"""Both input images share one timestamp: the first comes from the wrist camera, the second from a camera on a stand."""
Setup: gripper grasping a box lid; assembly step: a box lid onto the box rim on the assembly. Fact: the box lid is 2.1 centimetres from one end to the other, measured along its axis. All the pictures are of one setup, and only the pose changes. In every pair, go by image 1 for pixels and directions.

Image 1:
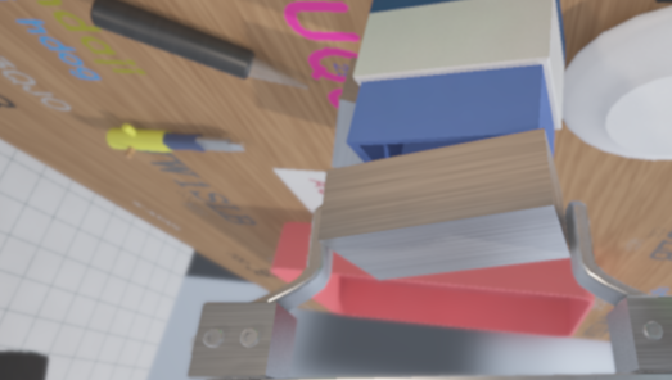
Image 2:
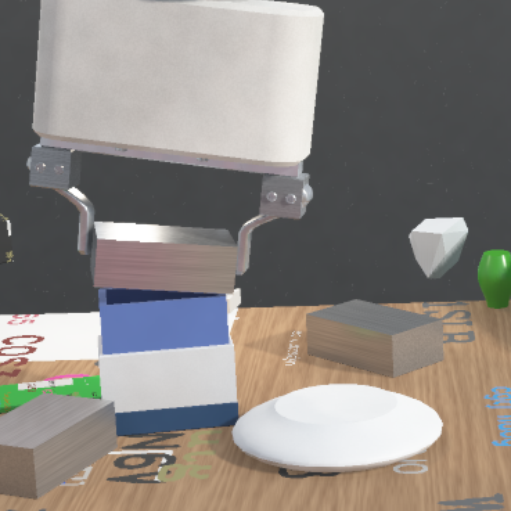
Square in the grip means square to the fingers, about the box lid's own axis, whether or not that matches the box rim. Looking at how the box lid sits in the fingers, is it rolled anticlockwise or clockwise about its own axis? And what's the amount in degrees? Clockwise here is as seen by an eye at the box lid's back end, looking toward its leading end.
18.3° anticlockwise

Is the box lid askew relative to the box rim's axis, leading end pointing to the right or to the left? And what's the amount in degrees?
7.8° left

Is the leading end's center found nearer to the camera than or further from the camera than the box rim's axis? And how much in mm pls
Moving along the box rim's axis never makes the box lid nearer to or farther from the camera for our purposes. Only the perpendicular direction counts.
0 mm

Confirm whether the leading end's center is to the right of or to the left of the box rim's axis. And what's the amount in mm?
0 mm

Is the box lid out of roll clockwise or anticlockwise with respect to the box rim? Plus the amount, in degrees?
1.6° anticlockwise
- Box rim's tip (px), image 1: (452, 165)

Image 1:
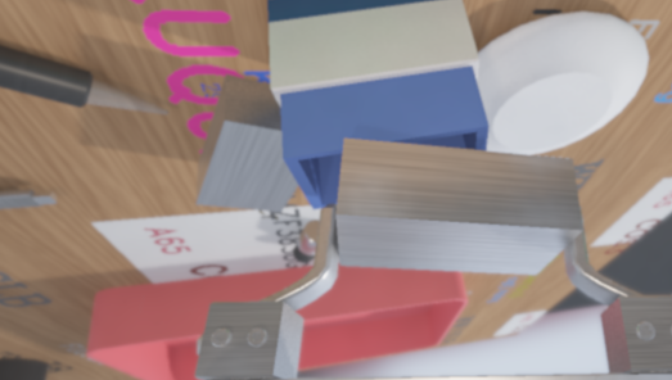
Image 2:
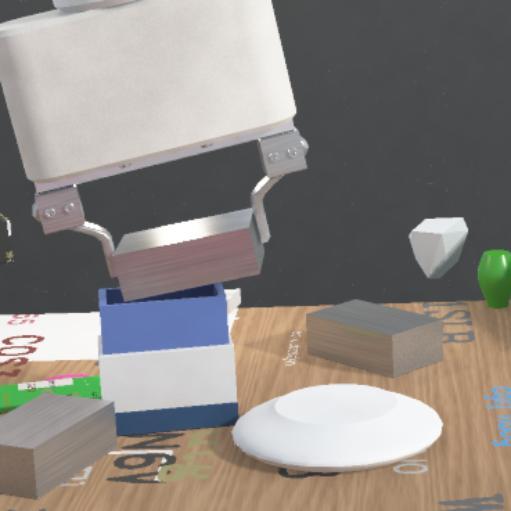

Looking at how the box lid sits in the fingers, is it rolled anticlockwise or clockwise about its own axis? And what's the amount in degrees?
10.5° clockwise

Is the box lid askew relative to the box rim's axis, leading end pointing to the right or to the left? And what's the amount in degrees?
10.2° right

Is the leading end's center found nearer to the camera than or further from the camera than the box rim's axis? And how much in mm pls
1 mm further

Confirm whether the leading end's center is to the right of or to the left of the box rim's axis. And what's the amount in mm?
15 mm right

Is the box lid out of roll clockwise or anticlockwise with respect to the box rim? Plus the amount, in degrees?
10.5° clockwise
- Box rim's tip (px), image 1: (394, 171)
